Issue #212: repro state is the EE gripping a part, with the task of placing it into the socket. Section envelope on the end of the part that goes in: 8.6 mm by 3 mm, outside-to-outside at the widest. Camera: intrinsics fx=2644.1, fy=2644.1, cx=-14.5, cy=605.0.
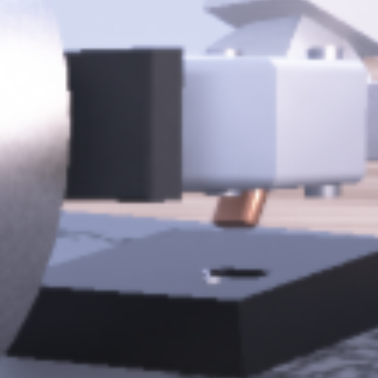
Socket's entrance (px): (236, 273)
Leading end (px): (233, 224)
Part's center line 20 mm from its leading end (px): (279, 88)
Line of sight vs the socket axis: 79°
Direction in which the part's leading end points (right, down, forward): [-0.32, 0.94, -0.10]
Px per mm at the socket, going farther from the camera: 1.4
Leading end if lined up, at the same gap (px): (232, 225)
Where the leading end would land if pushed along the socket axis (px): (237, 272)
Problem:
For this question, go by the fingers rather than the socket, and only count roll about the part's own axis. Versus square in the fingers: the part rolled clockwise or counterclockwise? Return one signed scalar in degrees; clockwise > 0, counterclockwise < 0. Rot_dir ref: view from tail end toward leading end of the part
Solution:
16
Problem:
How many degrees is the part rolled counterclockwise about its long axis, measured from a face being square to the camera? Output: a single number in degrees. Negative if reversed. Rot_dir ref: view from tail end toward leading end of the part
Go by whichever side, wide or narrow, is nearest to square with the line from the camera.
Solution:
34
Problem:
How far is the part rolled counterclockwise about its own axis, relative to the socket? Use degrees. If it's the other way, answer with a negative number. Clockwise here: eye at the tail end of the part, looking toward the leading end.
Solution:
-17
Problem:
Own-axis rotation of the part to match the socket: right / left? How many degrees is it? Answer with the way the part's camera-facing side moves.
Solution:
17° right
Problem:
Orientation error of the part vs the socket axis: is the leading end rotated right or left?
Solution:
Left
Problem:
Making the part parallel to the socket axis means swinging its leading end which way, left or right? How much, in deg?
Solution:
22° right
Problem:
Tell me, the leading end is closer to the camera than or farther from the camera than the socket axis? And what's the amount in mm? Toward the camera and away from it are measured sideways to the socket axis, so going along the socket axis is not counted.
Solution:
Unclear from this view: probably between 2.0 mm closer and 9.0 mm farther. A closer look or another angle would help.
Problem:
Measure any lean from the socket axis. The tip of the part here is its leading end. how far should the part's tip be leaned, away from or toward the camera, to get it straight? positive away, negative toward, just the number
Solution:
+26°
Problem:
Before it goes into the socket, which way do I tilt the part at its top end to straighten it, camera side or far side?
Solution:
Camera side
